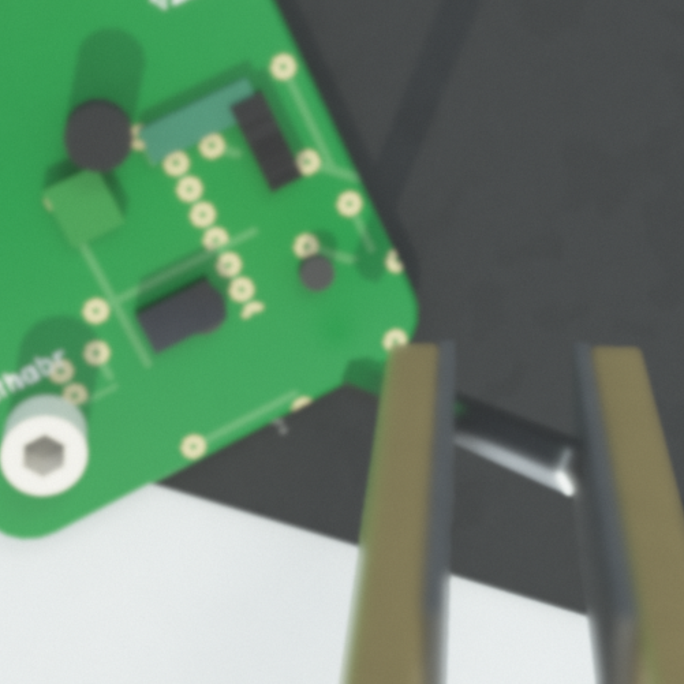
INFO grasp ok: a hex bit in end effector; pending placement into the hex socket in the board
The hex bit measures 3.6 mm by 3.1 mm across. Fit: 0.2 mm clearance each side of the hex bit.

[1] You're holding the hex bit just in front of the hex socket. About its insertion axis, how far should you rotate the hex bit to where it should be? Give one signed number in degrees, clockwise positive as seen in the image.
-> -24.0°

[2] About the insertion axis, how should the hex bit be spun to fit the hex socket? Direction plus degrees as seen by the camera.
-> CCW 24.0°

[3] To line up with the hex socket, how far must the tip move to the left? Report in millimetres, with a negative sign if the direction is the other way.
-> 27

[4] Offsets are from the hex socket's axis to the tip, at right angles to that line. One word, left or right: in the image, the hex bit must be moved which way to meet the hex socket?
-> left

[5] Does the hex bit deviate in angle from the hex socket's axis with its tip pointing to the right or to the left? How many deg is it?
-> left, 16.5°

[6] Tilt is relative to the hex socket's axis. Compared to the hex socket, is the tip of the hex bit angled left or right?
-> Left.

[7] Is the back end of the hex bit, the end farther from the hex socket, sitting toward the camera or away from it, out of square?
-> Toward the camera
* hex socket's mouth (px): [44, 455]
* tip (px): [358, 375]
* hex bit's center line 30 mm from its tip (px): [552, 457]

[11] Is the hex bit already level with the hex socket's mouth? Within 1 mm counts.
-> yes
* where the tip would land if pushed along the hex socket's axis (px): [357, 373]
